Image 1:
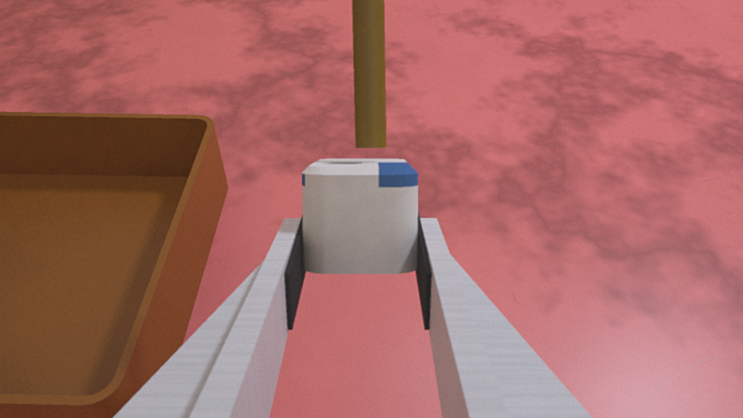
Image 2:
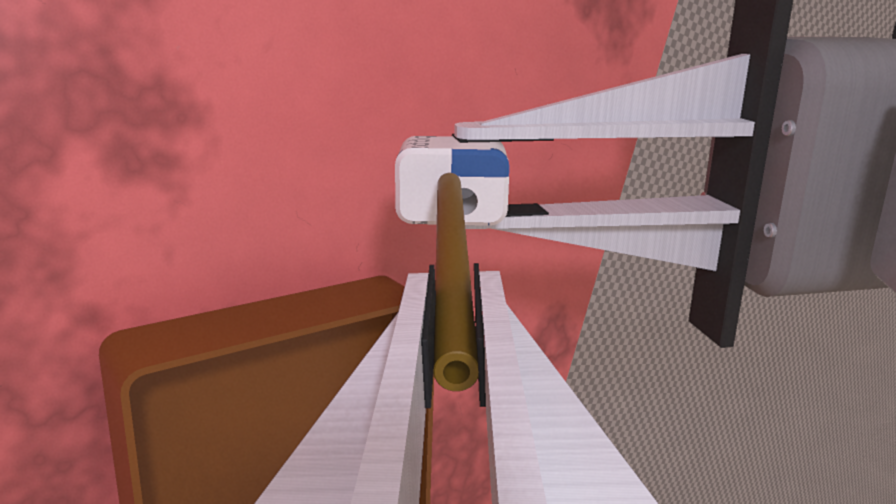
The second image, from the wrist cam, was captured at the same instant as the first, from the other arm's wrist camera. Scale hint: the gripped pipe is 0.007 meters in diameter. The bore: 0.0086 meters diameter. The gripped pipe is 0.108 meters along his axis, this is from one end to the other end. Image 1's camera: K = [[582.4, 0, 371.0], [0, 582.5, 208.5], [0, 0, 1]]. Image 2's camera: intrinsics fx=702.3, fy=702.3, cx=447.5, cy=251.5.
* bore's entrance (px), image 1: [342, 163]
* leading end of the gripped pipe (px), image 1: [370, 147]
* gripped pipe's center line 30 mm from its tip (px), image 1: [368, 7]
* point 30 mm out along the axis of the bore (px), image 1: [341, 19]
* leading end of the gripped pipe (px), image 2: [449, 184]
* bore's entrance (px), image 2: [463, 201]
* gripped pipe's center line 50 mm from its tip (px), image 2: [451, 242]
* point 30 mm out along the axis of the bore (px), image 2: [464, 232]
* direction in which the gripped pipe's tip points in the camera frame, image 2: [-0.01, -0.36, 0.93]
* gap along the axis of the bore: 3 mm
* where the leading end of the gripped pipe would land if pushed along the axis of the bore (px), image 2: [449, 181]
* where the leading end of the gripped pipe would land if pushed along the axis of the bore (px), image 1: [370, 162]
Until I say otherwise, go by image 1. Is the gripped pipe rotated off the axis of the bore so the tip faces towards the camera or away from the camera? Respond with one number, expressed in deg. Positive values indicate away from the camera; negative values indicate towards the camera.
1
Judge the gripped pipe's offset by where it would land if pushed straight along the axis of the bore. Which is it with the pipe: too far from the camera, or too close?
Too far from the camera, 4 mm.
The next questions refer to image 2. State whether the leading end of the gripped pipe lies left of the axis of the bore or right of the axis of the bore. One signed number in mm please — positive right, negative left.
-4
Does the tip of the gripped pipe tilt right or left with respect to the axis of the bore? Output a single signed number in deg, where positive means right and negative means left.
-1
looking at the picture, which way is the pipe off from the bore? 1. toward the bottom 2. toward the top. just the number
2
